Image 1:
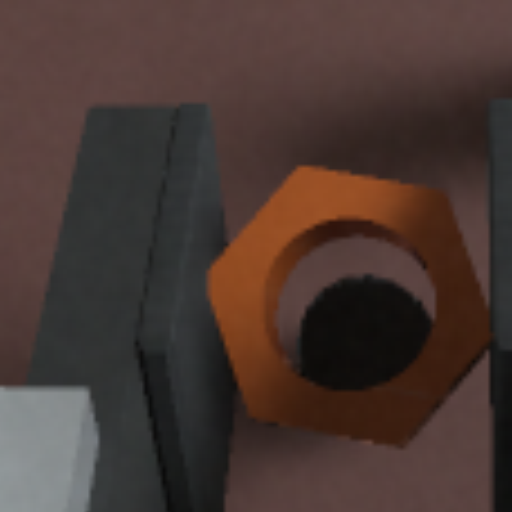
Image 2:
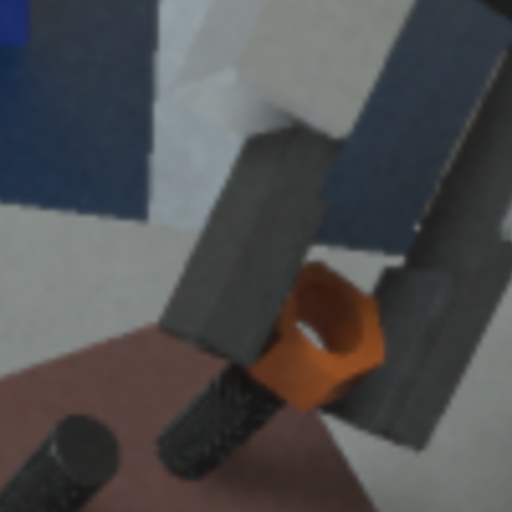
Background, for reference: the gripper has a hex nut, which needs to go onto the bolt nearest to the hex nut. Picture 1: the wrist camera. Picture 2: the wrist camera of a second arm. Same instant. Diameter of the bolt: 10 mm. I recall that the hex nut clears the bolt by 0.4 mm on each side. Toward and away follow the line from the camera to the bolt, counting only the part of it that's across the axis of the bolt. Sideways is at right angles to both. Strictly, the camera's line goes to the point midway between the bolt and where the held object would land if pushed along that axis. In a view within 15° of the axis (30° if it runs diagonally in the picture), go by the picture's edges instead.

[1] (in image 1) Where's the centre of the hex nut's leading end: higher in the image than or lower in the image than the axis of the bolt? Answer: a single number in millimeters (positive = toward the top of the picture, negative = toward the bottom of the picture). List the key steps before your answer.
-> Leading end at (357, 317), bolt at (364, 343)
Gap along the axis ≈ 7.8 mm
Pushed straight on, it lands at (364, 331)
Its miss has a component of 11.6 px toward the top of the picture
Scale that way ≈ 14.18 px/mm
Offset = 11.6 / 14.18 = 0.8 mm
So: 0.8
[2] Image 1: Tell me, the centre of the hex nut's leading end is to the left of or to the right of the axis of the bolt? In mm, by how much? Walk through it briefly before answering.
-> Leading end at (357, 317), bolt at (364, 343)
Gap along the axis ≈ 7.8 mm
Pushed straight on, it lands at (364, 331)
Its miss has a component of 0.0 px left
Scale that way ≈ 14.31 px/mm
Offset = 0.0 / 14.31 = 0.0 mm
So: 0.0 mm
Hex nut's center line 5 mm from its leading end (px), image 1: (352, 309)
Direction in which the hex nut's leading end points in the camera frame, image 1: [0.03, 0.22, 0.97]
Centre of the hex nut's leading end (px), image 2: (293, 353)
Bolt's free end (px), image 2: (265, 376)
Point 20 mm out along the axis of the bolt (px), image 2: (345, 300)
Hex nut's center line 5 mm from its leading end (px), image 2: (314, 333)
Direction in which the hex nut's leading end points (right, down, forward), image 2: [-0.45, 0.37, 0.81]
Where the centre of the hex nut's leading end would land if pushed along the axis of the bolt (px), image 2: (264, 381)
